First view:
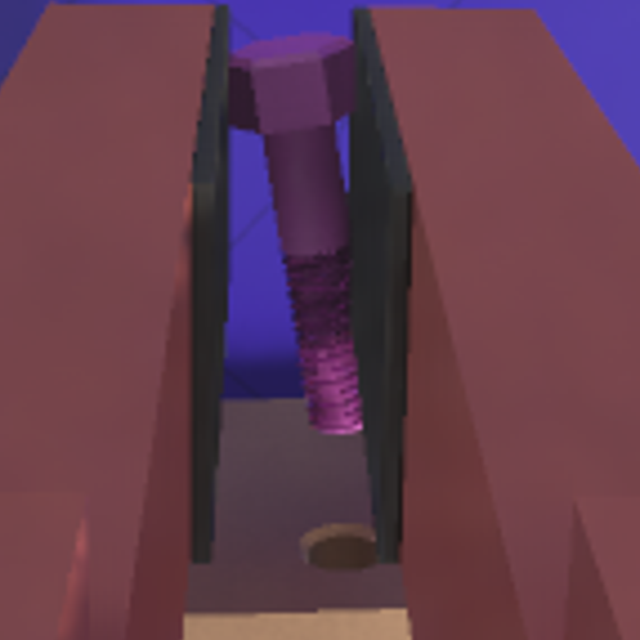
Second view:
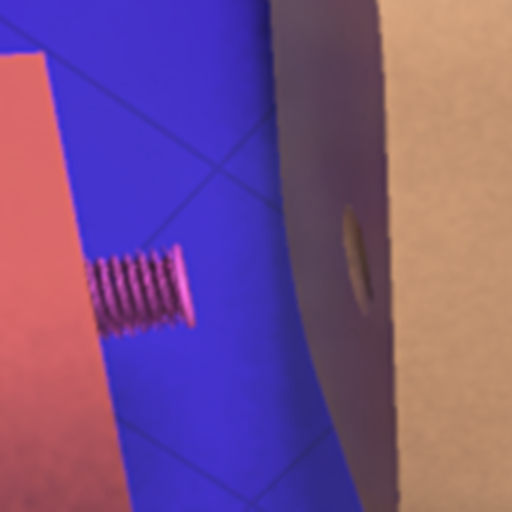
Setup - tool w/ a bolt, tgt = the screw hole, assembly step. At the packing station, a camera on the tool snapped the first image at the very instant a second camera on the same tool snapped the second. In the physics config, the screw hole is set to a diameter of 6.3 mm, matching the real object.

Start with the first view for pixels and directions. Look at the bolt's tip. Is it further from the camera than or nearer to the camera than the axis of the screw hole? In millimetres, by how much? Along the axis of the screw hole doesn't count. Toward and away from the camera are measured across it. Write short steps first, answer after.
The first view: tip at (345, 419), screw hole at (344, 546)
The second view: tip at (187, 285), screw hole at (357, 260)
Let g be the gap along the axis, d the offset away from the first view's camera, and s the offset to the right in the first view
s ≈ 0.4 mm
In the first view it looks 9.8 mm out along the axis: 0.87 g + 0.5 d = 9.8
In the second view it looks 0.7 mm across the axis (down is positive): -0.6 d - 0.8 s = 0.7
Solving: g = 12.2 mm, d = -1.7 mm
Answer: nearer, 1.7 mm

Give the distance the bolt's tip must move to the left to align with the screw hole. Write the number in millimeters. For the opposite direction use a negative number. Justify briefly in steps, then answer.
Tip at (345, 419), screw hole at (344, 546)
Gap along the axis ≈ 12.3 mm
Pushed straight in, it lands at (350, 557)
Its miss has a component of 5.2 px to the right
Scale that way ≈ 12.05 px/mm
Offset = 5.2 / 12.05 = 0.4 mm
Answer: 0.4

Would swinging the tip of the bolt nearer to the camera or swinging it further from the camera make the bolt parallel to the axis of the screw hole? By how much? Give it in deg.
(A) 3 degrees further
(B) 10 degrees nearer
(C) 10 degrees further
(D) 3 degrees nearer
A

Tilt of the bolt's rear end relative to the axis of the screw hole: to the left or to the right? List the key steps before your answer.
Tip at (345, 419)
30 mm back along its center line: (287, 59)
If it were straight, that would be at (332, 59)
The difference has a component of 45.5 px to the left
At about 12.92 px/mm, that's 45.5 / 12.92 = 3.5 mm
Its rear end leans asin(3.5 / 30) = 7° that way, so its tip points to the right
Answer: left
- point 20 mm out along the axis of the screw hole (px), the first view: (336, 322)
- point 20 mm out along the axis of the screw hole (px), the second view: (77, 285)
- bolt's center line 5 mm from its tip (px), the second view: (117, 296)
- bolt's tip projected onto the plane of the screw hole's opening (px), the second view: (363, 269)

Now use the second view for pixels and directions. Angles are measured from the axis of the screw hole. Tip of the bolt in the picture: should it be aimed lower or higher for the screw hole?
lower
